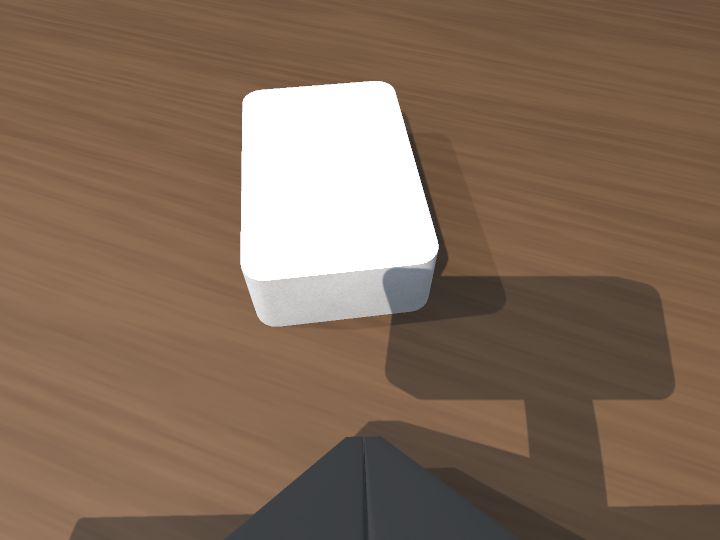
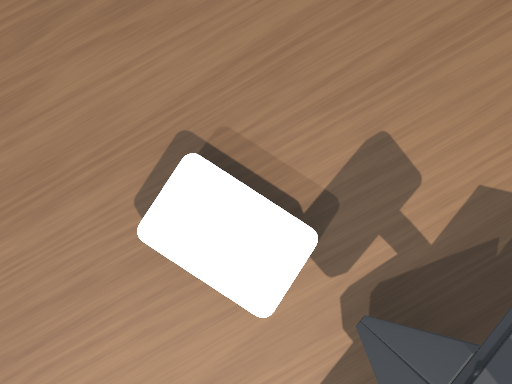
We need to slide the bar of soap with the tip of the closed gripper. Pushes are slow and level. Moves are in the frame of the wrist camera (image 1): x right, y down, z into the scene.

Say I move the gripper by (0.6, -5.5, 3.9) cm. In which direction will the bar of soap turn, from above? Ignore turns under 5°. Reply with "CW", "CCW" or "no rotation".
CCW

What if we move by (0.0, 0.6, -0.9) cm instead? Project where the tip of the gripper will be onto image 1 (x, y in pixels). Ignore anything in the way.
(364, 504)

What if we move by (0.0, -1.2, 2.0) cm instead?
(361, 386)
